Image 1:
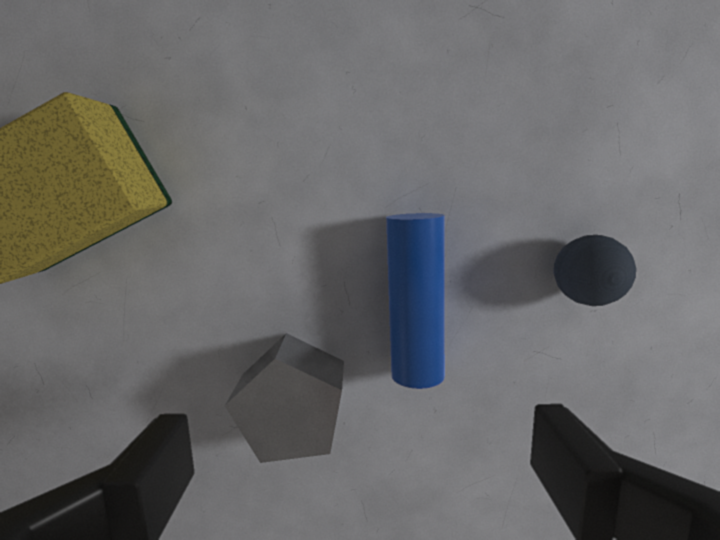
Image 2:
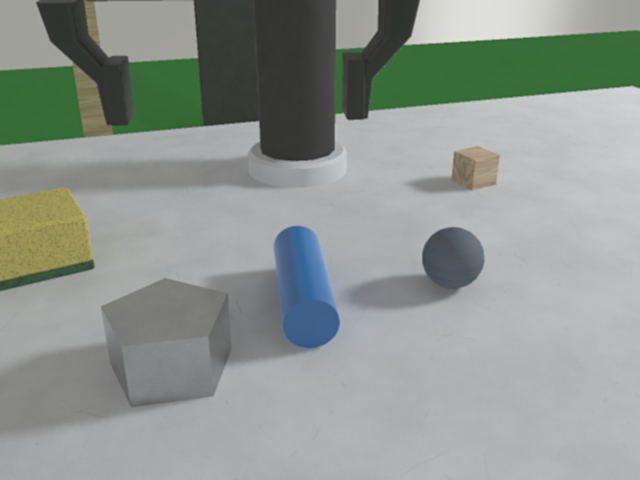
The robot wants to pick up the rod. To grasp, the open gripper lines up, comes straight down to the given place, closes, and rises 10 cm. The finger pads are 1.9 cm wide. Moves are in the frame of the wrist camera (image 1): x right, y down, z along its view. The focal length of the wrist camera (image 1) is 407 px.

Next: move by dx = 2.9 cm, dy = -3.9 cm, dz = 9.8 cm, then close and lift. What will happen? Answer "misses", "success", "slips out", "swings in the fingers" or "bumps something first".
success

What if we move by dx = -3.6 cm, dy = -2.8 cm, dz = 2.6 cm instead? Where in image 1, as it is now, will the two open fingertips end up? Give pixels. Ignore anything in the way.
(124, 341) and (406, 334)
